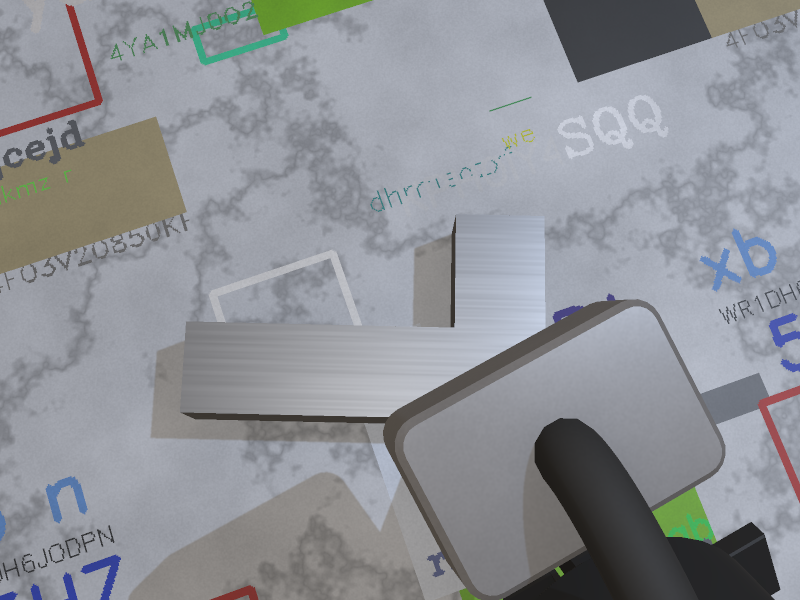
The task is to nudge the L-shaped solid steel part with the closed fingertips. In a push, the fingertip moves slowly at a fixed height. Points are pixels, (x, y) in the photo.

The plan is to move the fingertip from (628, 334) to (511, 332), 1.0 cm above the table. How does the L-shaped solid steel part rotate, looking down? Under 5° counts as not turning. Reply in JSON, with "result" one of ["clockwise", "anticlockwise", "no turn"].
{"result": "no turn"}
